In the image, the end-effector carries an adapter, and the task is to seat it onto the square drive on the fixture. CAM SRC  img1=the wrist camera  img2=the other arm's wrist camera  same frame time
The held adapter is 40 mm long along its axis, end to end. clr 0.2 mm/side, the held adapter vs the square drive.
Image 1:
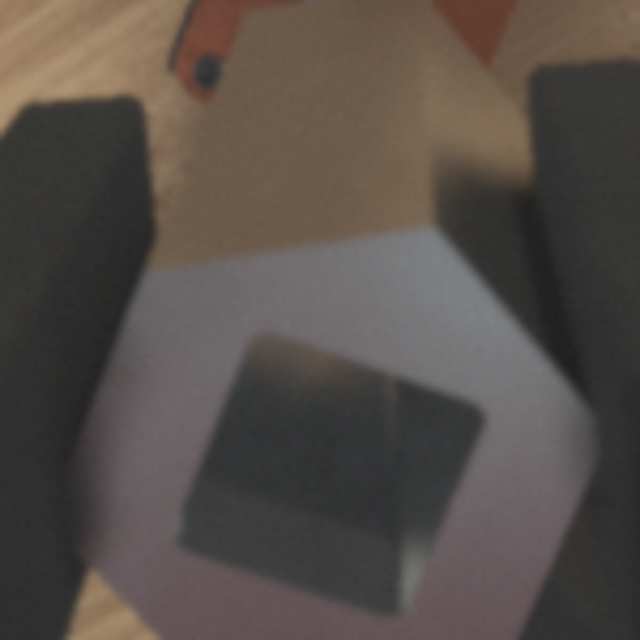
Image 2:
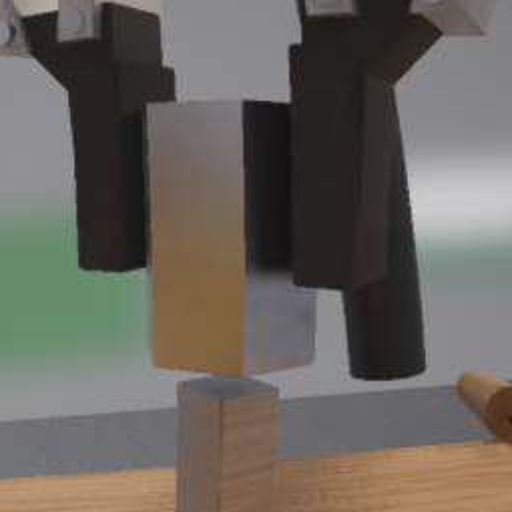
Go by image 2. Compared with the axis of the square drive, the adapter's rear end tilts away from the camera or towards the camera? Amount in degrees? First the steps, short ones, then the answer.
If it were straight, the adapter would be seen about 76° from end-on
It's seen about 77° from end-on
Its rear end leans 77 - 76 = 1° away from the camera, so its leading end points towards the camera
So: away, 1 degree
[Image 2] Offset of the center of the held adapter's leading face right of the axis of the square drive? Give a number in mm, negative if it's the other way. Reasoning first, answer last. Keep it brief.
Leading end at (228, 355), square drive at (227, 385)
Gap along the axis ≈ 5.1 mm
Pushed straight on, it lands at (227, 385)
Its miss has a component of 0.6 px left
Scale that way ≈ 6.02 px/mm
Offset = 0.6 / 6.02 = 0.1 mm
So: -0.1
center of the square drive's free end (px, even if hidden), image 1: (355, 108)
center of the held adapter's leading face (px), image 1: (353, 135)
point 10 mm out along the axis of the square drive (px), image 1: (352, 159)
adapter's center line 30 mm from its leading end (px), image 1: (337, 354)
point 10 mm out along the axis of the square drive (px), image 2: (228, 325)
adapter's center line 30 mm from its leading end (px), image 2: (227, 168)
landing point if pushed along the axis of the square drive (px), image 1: (355, 110)
